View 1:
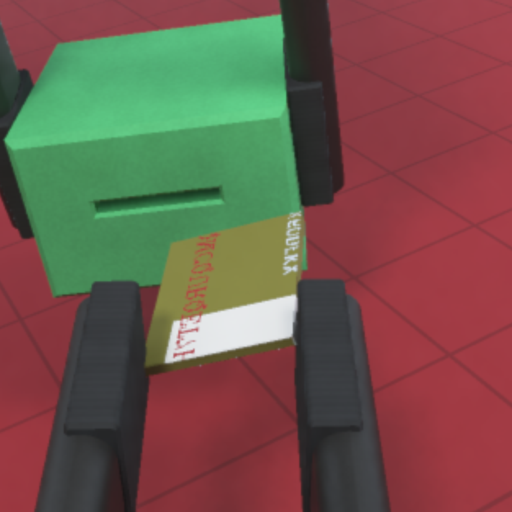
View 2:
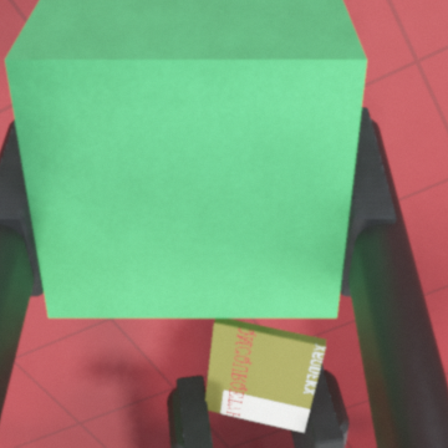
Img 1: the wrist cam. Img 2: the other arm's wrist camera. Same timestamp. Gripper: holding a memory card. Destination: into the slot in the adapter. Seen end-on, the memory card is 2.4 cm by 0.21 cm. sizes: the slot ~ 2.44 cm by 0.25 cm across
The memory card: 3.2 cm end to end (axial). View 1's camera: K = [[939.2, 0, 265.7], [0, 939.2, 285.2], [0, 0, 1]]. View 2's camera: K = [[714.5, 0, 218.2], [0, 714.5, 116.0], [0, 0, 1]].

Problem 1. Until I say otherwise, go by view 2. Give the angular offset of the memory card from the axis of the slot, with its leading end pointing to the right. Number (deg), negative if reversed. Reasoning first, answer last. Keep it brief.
Leading end at (270, 330)
30 mm back along its center line: (255, 412)
If it were straight, that would be at (265, 421)
The difference has a component of 10.0 px to the left
At about 4.25 px/mm, that's 10.0 / 4.25 = 2.4 mm
Its back end leans asin(2.4 / 30) = 5° that way, so its leading end points to the right
So: +5
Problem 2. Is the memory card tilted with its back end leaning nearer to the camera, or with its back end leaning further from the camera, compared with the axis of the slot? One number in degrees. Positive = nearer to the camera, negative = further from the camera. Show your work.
Leading end at (270, 330)
30 mm back along its center line: (255, 412)
If it were straight, that would be at (265, 421)
The difference has a component of 8.2 px further from the camera
At about 3.7 px/mm, that's 8.2 / 3.7 = 2.2 mm
Its back end leans asin(2.2 / 30) = 4° that way, so its leading end points nearer to the camera
So: -4
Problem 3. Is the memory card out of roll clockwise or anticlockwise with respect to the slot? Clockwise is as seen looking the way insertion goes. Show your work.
Across its leading end, its midline runs from (215, 318) to (326, 342)
Matched to the slot, that would run from (213, 327) to (325, 333)
So it's rolled about 11° anticlockwise
So: Anticlockwise
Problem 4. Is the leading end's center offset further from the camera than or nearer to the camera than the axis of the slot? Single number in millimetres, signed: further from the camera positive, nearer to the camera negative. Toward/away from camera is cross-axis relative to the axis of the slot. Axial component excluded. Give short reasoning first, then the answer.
View 2: leading end at (270, 330), slot at (192, 264)
View 1: leading end at (237, 231), slot at (157, 202)
Let g be the gap along the axis, d the offset away from view 2's camera, and s the offset to the right in view 2
s ≈ 16.2 mm
In view 2 it looks 14.3 mm out along the axis: 0.74 g - 0.67 d + 0.05 s = 14.3
In view 1 it looks 2.0 mm out along the axis: 0.49 g + 0.8 d - 0.34 s = 2.0
Solving: g = 17.2 mm, d = -1.1 mm
So: -1.1
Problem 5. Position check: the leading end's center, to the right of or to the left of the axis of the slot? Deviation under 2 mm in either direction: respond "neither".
Right
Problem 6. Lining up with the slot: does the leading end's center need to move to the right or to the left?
Left
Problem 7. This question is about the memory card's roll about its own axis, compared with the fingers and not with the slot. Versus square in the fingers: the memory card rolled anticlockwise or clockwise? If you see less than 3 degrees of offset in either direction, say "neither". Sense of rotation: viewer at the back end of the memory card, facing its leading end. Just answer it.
Anticlockwise
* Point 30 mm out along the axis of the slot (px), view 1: (138, 290)
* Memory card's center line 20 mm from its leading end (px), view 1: (225, 305)
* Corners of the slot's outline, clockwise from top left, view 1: (93, 204), (219, 189), (221, 200), (96, 215)
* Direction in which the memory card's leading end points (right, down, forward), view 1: [0.07, -0.62, 0.78]
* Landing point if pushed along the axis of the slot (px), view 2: (273, 270)
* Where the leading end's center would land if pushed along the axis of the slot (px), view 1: (239, 185)
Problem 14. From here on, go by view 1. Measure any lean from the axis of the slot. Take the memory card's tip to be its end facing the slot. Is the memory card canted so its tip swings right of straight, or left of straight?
Right
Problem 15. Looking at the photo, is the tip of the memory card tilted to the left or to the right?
To the right.
